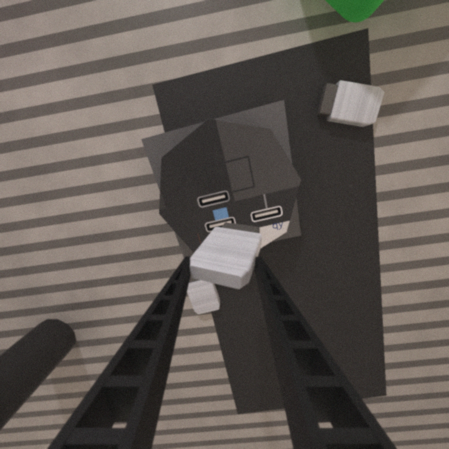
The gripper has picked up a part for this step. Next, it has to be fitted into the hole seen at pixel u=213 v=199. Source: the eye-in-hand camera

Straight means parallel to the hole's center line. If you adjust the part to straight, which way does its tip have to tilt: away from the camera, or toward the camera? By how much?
Away from the camera, 6 degrees
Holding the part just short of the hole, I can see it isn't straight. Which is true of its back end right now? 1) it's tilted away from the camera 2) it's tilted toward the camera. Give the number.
1
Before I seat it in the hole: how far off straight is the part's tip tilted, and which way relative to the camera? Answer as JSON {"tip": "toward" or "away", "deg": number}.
{"tip": "toward", "deg": 6}
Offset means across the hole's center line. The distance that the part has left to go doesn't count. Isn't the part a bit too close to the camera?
No
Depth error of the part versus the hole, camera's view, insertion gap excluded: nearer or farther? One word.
farther
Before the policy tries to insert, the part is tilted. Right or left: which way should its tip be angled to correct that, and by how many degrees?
Left, 19 degrees
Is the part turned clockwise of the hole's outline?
Yes.
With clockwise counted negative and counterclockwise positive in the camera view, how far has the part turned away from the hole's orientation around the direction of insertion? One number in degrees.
-14°
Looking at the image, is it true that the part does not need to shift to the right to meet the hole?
Yes
